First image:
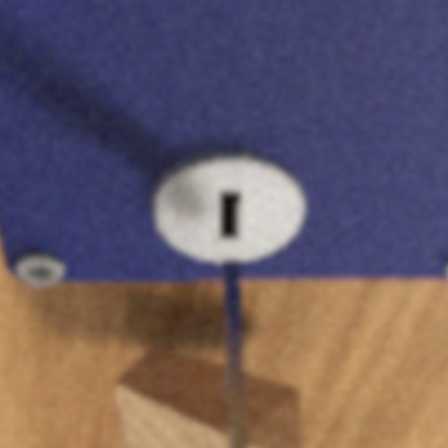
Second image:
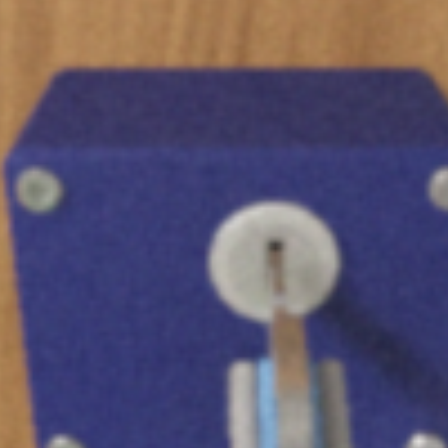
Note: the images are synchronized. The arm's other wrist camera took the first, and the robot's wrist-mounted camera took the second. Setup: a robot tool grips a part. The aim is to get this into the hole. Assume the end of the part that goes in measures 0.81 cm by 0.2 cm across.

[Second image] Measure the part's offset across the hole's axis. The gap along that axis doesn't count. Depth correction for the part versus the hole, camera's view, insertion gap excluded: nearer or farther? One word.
farther
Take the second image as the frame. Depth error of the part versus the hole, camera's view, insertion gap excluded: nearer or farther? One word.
nearer
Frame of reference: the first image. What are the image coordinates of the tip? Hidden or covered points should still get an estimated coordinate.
[230, 262]
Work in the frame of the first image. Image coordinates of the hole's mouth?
[229, 215]
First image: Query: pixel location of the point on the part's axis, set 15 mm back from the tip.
[234, 359]
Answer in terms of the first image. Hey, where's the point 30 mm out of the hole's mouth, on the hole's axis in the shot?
[237, 414]
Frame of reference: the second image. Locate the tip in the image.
[276, 266]
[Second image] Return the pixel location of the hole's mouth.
[274, 266]
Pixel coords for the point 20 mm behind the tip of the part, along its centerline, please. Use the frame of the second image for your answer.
[281, 332]
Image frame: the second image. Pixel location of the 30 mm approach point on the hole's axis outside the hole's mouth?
[283, 368]
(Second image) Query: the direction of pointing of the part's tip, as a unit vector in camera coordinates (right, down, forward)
[-0.02, -0.48, 0.88]
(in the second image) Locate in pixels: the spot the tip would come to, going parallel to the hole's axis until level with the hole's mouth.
[274, 250]
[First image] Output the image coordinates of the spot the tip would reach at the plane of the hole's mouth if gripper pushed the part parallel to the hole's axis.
[229, 229]
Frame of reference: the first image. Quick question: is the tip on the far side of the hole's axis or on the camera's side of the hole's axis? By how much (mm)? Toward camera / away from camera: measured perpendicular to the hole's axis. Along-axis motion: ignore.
3 mm to the far side
